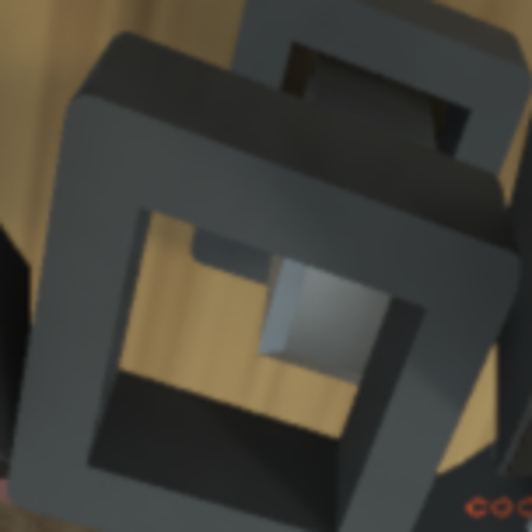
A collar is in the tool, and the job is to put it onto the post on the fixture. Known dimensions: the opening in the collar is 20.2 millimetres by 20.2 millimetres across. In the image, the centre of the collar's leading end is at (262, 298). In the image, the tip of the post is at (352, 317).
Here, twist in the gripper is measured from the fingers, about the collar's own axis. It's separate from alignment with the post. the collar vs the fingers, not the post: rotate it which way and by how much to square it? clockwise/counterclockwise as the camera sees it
counterclockwise, 20°

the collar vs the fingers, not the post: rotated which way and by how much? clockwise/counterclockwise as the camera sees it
clockwise, 20°

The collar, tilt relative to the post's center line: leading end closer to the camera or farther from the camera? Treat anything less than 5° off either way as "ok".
ok

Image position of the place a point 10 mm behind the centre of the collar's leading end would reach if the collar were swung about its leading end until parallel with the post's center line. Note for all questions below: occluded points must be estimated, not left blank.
(254, 351)

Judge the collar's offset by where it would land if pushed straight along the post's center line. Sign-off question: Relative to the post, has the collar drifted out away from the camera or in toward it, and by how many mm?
In toward the camera, 2 mm

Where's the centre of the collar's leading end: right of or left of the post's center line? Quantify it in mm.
8 mm left

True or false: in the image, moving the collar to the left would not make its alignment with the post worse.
False

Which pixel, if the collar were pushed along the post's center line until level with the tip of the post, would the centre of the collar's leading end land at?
(264, 284)

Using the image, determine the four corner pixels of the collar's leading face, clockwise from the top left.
(111, 23), (508, 178), (375, 503), (46, 403)

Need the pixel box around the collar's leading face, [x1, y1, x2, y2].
[46, 23, 508, 503]
